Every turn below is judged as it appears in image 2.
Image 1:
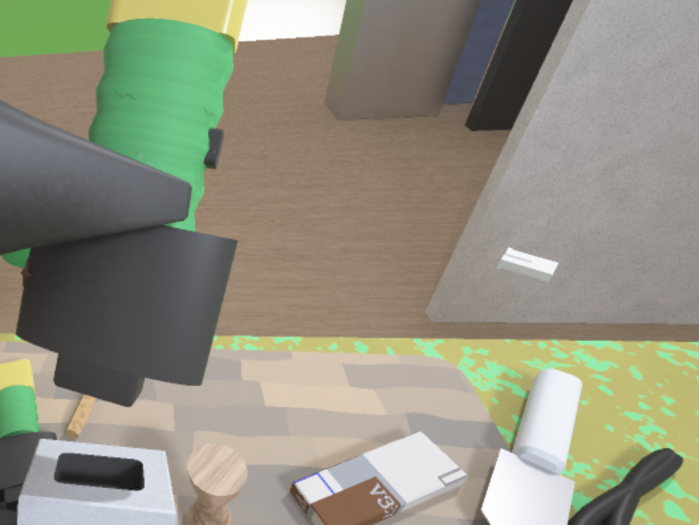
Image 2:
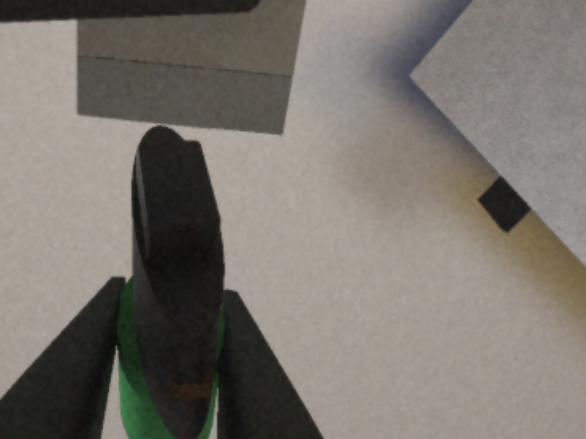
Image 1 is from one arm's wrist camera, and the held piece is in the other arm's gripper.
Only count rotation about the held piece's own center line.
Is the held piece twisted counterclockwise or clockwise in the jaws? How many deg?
14° counterclockwise
